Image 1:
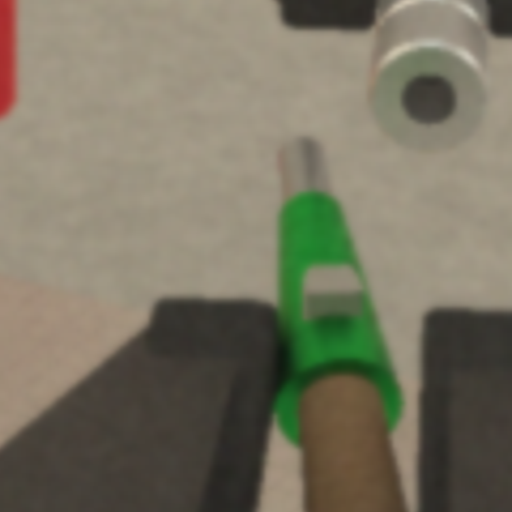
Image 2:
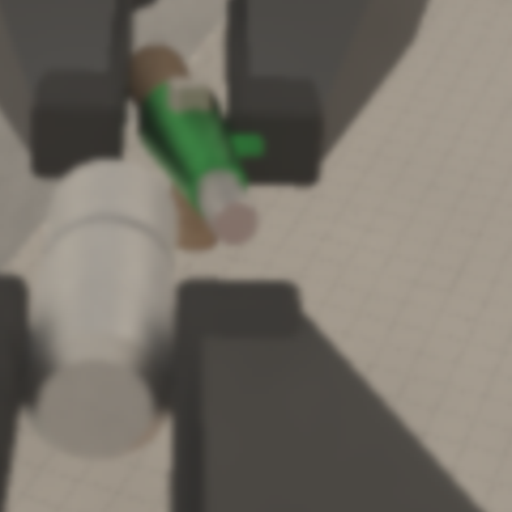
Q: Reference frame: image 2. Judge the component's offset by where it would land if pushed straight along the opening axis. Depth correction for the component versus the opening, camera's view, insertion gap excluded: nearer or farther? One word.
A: nearer
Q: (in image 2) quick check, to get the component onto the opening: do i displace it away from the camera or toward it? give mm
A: toward the camera, 3 mm
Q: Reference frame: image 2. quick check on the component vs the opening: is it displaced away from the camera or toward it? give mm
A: away from the camera, 3 mm
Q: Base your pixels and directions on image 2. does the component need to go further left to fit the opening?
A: yes
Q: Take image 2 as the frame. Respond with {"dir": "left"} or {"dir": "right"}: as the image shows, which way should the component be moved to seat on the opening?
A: {"dir": "left"}
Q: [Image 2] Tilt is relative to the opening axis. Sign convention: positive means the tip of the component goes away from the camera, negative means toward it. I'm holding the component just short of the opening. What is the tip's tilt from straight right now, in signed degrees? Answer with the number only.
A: -9
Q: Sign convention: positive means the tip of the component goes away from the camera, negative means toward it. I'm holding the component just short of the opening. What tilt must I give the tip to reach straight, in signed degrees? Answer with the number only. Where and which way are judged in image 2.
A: 9
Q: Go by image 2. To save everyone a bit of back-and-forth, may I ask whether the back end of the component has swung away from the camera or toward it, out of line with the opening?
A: Away
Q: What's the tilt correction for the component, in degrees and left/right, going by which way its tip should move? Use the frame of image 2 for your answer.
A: 10° left
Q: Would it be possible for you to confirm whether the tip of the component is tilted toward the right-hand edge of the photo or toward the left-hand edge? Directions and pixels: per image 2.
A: It is tilted toward the right-hand edge.
